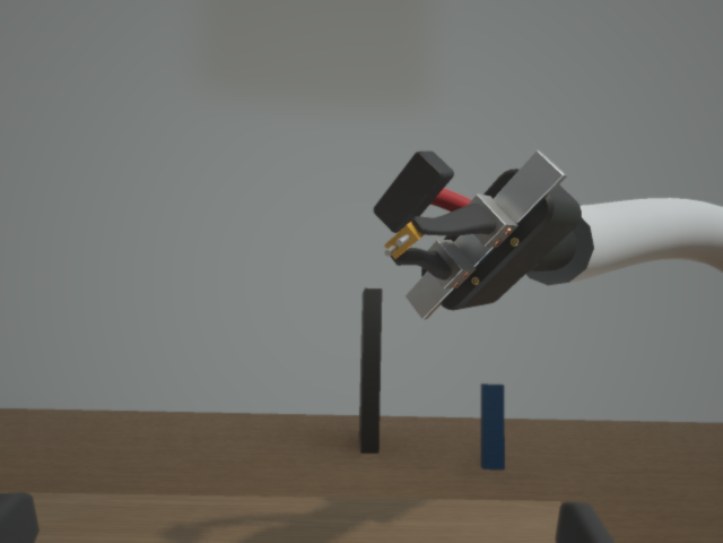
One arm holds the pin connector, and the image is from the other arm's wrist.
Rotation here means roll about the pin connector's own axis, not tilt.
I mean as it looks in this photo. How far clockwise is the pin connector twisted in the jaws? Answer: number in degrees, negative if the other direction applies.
9
